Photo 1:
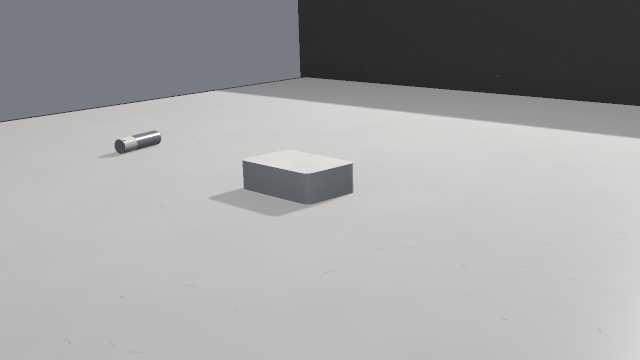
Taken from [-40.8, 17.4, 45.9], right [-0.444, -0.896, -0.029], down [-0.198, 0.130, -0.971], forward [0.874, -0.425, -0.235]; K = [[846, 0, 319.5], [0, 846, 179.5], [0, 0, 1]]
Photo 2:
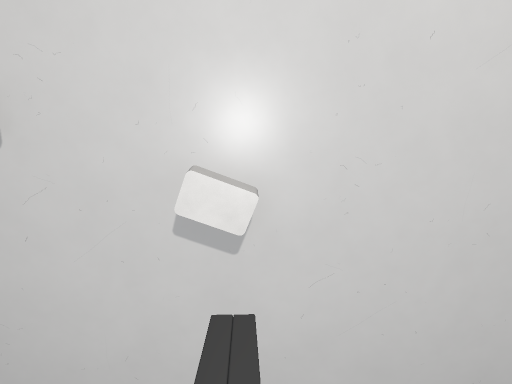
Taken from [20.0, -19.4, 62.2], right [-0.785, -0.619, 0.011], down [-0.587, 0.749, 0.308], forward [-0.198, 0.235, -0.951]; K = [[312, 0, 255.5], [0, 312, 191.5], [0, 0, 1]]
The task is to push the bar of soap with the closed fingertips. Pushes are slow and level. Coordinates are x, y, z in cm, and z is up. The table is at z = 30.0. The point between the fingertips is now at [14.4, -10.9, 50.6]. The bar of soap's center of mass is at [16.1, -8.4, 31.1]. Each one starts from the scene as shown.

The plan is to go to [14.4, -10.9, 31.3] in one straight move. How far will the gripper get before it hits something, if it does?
About 18.4 cm

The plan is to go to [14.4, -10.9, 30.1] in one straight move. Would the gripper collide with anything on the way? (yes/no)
yes

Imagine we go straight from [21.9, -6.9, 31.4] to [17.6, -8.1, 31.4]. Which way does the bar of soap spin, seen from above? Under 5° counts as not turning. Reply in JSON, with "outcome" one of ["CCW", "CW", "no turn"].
{"outcome": "no turn"}

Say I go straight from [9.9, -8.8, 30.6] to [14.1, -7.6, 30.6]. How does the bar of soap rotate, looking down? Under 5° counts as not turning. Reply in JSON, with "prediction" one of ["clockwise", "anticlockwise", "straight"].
{"prediction": "clockwise"}

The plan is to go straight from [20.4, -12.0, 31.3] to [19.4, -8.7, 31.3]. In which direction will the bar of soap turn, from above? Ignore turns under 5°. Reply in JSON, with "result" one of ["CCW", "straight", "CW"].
{"result": "CCW"}
